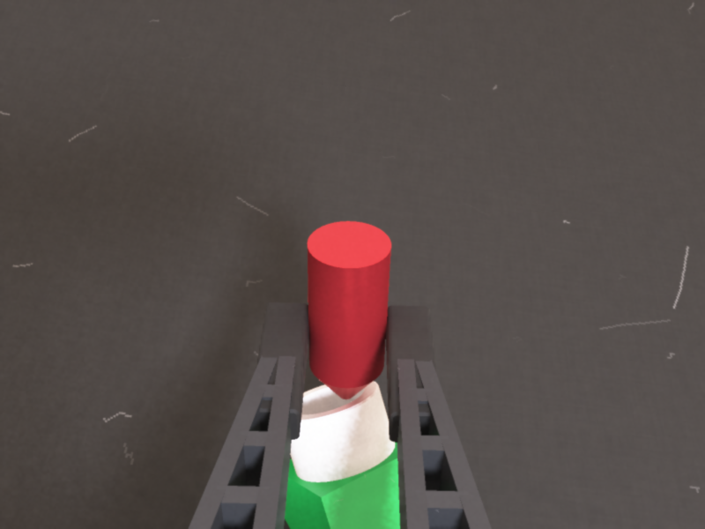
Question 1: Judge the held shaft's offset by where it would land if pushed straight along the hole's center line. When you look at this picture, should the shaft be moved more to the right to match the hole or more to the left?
left
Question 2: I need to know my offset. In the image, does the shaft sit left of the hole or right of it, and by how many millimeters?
Right of it, 4.5 mm
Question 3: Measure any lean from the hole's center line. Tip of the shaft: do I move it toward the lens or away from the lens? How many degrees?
Toward the lens, 29°
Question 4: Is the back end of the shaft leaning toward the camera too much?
Yes
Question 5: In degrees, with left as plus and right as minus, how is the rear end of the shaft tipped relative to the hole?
-12°
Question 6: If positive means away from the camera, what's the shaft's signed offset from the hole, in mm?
-4.3 mm
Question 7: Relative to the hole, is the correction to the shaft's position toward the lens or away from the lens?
Away from the lens
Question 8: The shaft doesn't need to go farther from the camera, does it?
Yes, it does.
